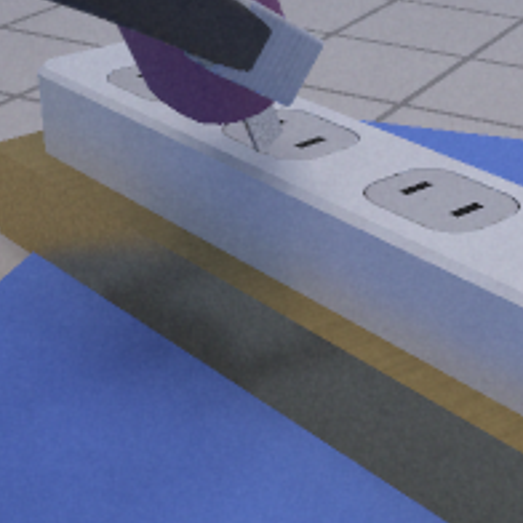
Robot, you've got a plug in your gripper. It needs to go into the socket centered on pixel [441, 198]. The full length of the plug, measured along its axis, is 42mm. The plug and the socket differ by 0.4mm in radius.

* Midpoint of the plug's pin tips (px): [246, 127]
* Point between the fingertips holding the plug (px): [216, 22]
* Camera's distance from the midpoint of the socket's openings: 23.6 cm
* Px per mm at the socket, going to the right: 5.5
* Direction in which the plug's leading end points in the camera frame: [0.19, 0.52, 0.83]
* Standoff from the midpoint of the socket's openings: 7.1 mm
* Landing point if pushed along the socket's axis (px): [247, 162]
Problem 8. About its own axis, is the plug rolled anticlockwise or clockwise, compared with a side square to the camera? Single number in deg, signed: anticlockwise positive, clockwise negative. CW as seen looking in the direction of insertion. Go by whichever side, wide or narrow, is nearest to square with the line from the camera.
+27
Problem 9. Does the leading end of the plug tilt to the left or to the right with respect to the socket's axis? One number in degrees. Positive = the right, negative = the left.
+12
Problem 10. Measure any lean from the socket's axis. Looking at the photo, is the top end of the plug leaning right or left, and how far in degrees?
Left, 12°
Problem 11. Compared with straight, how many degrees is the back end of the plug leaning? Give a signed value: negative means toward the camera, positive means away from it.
-30°
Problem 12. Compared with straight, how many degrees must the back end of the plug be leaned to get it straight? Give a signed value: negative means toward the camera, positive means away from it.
+30°
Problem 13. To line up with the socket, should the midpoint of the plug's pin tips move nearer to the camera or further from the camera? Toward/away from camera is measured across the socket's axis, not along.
Nearer
